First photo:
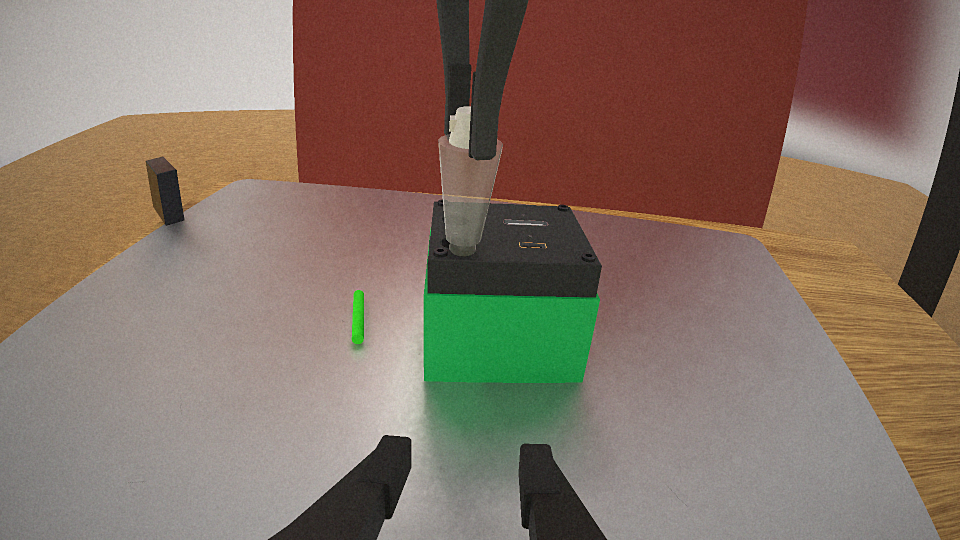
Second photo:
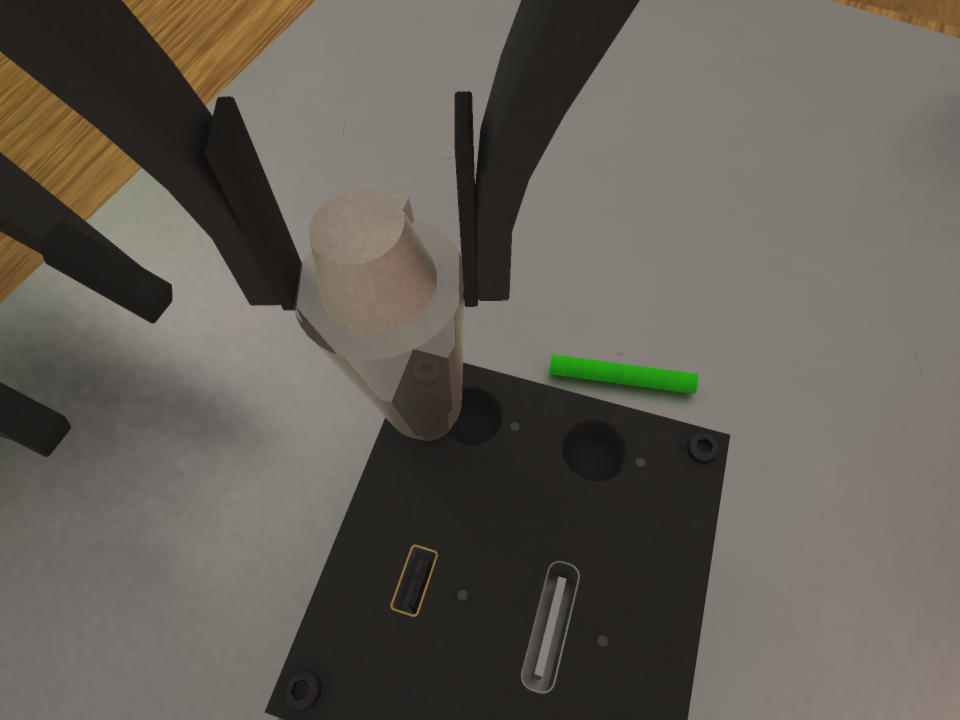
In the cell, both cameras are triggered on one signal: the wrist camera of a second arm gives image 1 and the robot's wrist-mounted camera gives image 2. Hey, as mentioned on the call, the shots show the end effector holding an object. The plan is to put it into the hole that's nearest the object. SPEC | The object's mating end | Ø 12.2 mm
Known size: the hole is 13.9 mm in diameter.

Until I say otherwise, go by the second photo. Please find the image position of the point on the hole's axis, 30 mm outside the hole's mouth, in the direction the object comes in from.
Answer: [467, 350]

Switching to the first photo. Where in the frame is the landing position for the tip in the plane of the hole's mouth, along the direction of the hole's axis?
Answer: [462, 251]

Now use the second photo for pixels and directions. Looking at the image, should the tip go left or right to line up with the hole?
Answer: Right

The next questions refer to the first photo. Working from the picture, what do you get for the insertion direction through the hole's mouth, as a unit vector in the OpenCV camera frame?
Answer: [-0.06, 0.88, 0.47]

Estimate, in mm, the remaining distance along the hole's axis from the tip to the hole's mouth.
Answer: 1 mm

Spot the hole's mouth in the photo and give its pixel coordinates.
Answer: [455, 242]

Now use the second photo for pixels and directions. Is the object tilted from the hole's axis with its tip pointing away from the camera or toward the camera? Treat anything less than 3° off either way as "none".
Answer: none

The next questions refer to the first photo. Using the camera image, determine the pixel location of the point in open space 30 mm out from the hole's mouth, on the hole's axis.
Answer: [458, 183]

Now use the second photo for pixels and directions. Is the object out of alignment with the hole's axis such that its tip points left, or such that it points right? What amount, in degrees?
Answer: Right, 4°

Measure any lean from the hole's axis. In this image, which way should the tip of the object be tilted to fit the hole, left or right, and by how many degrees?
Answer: Left, 4 degrees

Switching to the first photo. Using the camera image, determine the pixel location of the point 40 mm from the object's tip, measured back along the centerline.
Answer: [468, 169]

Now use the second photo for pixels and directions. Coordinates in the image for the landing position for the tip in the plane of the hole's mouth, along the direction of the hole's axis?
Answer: [429, 417]

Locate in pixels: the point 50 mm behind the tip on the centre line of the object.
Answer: [381, 290]

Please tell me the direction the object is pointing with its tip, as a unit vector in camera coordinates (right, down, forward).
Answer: [0.09, 0.47, 0.88]

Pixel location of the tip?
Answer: [429, 416]

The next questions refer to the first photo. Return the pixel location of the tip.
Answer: [462, 249]

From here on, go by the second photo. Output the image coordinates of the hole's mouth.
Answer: [471, 415]

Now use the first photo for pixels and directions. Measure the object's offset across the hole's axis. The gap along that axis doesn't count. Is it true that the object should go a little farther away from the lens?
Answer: Yes
